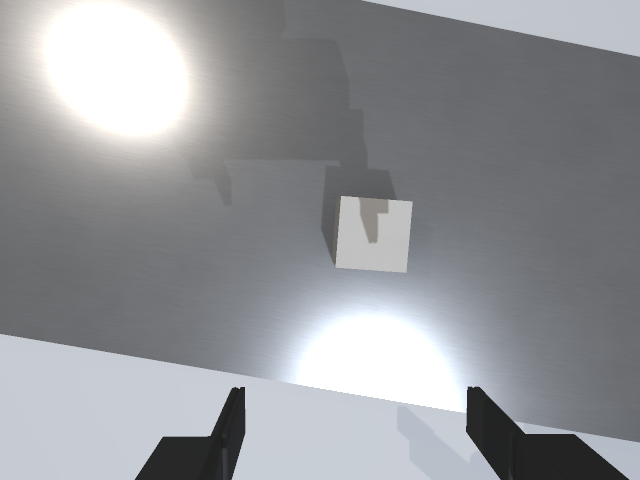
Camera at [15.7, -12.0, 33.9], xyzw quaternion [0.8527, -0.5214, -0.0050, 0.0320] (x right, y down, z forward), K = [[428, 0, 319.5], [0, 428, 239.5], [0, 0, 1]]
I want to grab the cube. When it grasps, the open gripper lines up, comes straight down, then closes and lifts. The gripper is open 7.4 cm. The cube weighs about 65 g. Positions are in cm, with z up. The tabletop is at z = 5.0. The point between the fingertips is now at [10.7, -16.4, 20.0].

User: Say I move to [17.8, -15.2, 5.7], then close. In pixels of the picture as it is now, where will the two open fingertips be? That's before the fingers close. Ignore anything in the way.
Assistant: [310, 208] and [422, 209]

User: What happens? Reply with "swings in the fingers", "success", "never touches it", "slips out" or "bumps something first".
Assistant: success

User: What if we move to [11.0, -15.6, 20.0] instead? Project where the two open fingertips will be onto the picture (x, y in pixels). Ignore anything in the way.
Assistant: [226, 391] and [448, 390]

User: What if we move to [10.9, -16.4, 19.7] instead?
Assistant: [249, 400] and [465, 400]

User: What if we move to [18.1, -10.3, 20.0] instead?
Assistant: [177, 123] and [408, 126]

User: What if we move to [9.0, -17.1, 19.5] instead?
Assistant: [242, 453] and [454, 452]

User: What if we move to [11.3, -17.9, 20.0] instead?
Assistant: [293, 411] and [512, 410]

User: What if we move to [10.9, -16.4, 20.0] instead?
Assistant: [249, 402] and [470, 401]

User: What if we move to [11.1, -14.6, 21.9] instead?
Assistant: [184, 399] and [441, 398]

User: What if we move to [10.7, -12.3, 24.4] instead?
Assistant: [52, 419] and [380, 418]
